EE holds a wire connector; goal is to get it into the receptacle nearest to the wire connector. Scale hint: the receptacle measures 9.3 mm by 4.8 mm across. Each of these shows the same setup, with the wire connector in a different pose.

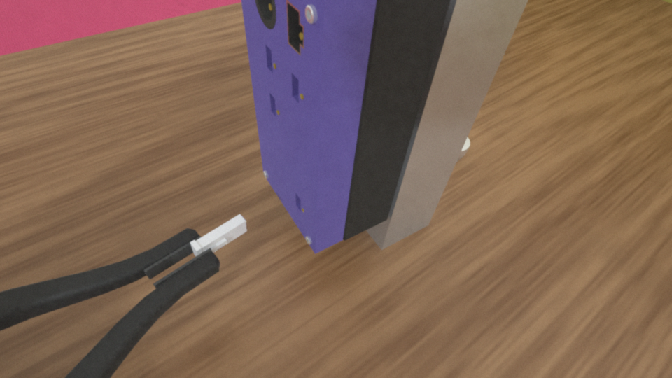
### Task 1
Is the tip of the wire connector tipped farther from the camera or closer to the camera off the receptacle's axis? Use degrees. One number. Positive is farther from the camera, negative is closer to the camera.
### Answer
+8

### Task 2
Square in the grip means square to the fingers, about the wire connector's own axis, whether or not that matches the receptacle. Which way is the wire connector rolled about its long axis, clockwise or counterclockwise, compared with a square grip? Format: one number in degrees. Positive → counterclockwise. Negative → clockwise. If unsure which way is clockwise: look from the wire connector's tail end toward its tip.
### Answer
0

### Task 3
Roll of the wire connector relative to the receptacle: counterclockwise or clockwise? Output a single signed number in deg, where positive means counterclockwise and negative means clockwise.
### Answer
-5
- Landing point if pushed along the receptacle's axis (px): [295, 200]

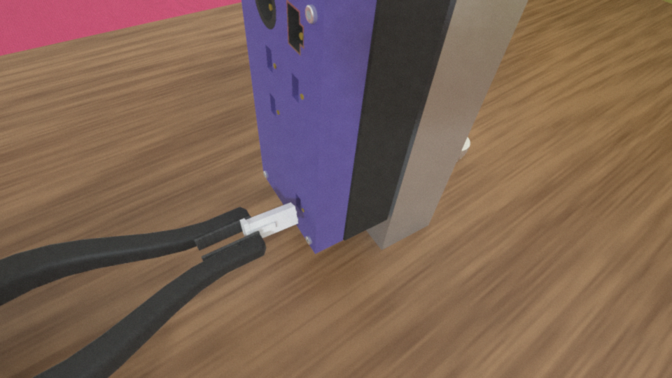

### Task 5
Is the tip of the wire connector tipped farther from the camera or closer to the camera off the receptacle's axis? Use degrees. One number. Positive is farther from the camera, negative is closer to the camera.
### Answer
+3

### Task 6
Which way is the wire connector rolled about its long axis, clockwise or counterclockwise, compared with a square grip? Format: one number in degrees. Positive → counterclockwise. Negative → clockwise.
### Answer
+24

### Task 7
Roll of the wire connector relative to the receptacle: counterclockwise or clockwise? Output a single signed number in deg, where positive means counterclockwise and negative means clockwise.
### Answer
+24
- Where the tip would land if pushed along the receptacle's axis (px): [304, 208]
